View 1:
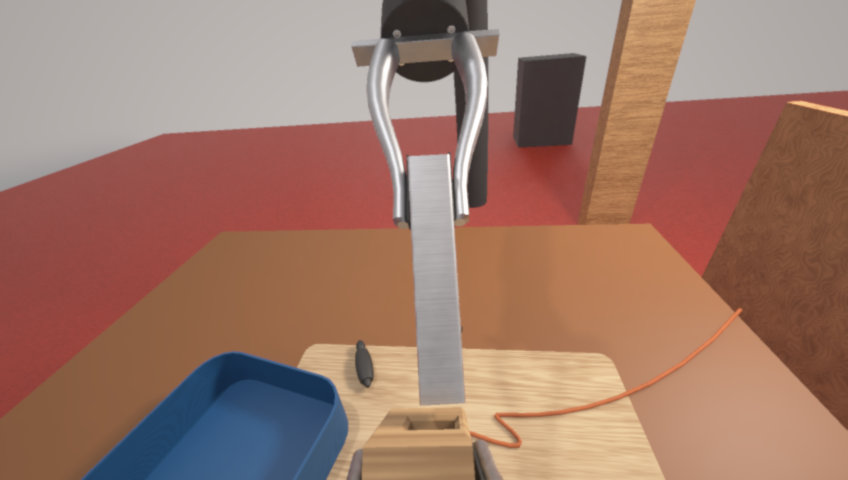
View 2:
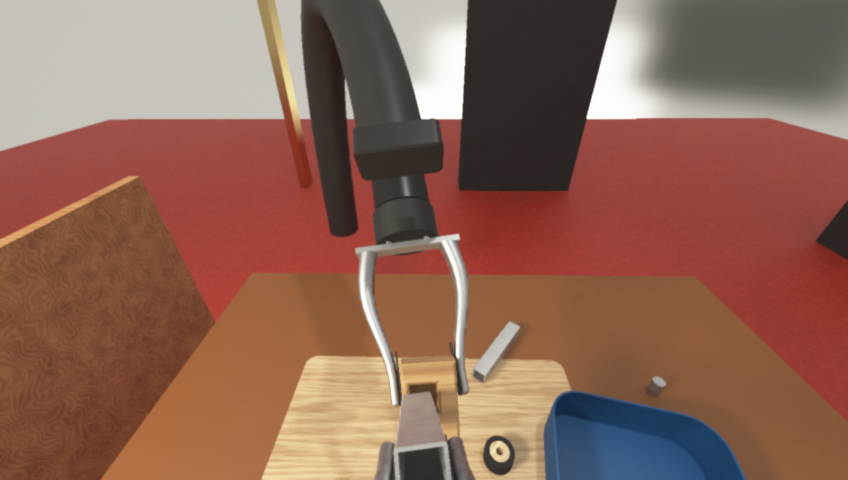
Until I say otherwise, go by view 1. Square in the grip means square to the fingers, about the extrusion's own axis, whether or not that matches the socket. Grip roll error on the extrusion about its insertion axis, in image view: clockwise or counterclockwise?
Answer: counterclockwise
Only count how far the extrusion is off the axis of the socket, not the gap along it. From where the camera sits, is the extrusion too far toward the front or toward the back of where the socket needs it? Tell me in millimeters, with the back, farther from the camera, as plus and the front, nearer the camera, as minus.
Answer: +2 mm
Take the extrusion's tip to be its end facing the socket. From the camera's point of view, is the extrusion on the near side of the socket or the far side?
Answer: The far side.
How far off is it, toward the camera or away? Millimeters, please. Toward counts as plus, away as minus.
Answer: -2 mm
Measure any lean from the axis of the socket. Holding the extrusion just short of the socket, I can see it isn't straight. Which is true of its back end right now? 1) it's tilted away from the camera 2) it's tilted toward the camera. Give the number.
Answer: 2
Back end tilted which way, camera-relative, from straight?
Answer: Toward the camera.
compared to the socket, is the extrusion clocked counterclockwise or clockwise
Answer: counterclockwise
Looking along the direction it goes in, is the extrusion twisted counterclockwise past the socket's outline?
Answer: Yes.
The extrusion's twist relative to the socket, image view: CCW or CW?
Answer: CCW
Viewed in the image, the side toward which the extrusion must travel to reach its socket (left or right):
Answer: Left
